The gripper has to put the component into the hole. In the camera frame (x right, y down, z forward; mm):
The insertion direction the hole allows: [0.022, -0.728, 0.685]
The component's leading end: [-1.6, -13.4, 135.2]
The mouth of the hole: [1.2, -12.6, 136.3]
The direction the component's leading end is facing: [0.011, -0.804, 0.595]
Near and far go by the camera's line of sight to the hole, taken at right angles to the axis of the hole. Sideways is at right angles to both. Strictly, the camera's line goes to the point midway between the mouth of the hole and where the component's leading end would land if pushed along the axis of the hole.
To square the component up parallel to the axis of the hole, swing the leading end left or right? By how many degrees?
right, 1°
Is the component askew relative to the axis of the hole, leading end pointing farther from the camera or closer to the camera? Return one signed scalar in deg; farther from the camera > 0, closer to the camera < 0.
-7
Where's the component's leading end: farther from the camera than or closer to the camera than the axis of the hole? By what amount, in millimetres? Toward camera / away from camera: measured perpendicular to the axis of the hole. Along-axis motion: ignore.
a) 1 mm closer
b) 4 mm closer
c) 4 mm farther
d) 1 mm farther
a
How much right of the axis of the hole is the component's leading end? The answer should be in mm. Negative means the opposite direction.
-3
